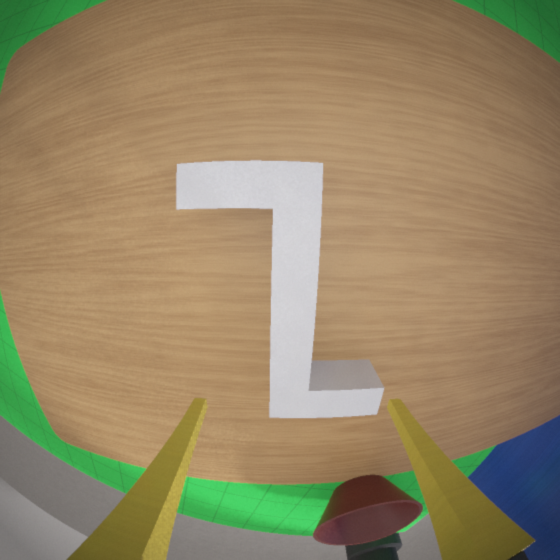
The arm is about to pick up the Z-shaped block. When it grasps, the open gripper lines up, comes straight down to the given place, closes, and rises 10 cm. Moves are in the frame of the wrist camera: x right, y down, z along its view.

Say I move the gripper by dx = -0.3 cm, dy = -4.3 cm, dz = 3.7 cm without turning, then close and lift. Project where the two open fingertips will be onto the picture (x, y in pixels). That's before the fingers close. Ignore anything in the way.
(216, 295) and (362, 299)

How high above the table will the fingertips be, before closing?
1.5 cm

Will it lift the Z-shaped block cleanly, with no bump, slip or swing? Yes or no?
Yes

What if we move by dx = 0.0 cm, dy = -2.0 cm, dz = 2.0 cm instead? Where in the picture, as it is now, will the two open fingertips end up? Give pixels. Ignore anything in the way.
(215, 347) and (376, 350)

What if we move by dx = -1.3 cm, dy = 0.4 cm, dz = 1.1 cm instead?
(186, 398) and (352, 404)

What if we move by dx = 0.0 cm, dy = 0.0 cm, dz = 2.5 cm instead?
(219, 381) and (370, 383)

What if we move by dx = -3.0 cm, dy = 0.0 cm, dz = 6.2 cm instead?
(186, 358) and (306, 364)
